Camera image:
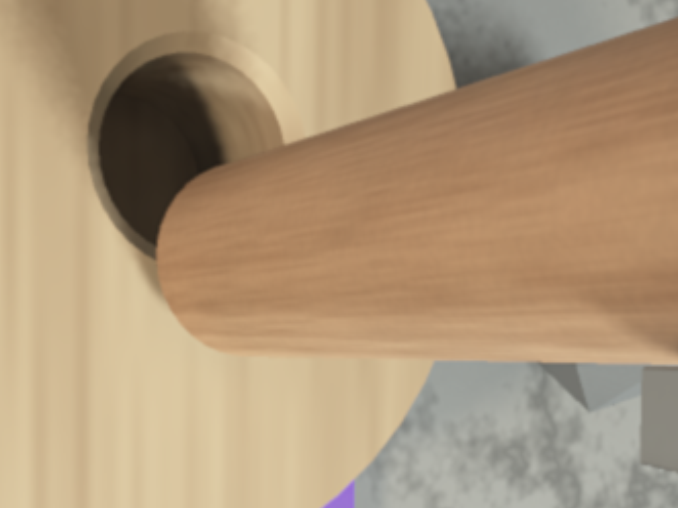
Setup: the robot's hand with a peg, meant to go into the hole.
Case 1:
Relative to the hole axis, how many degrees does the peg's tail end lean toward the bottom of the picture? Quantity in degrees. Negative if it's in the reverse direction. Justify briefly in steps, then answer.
Tip at [239, 261]
50 mm back along its center line: [484, 225]
If it were straight, that would be at [484, 225]
The difference has a component of 0.0 px toward the bottom of the picture
At about 11.97 px/mm, that's 0.0 / 11.97 = 0.0 mm
Its tail end leans asin(0.0 / 50) = 0° that way
Answer: 0
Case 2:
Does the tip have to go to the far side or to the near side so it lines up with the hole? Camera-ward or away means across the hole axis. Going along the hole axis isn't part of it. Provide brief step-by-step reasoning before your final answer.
Tip at [239, 261], hole at [201, 153]
Gap along the axis ≈ 1.4 mm
Pushed straight in, it lands at [235, 262]
Its miss has a component of 6.4 px to the far side
Scale that way ≈ 7.62 px/mm
Offset = 6.4 / 7.62 = 0.8 mm
Answer: Near side
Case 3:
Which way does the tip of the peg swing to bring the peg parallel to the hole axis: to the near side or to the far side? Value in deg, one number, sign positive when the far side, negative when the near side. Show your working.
If it were straight, the peg would be seen about 25° from end-on
It's seen about 25° from end-on
Its tail end leans 25 - 25 = 0°
Answer: 0
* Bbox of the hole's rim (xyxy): [104, 48, 292, 255]
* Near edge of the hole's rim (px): [107, 174]
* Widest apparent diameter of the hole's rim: 209 px
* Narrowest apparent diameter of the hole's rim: 186 px
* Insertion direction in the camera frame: [-0.42, -0.06, 0.90]
